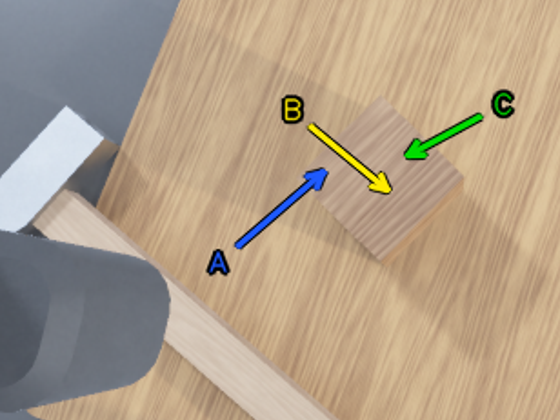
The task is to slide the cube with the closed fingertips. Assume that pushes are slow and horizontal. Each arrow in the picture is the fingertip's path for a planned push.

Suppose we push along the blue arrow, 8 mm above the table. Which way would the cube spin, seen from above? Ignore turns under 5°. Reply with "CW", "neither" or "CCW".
CW
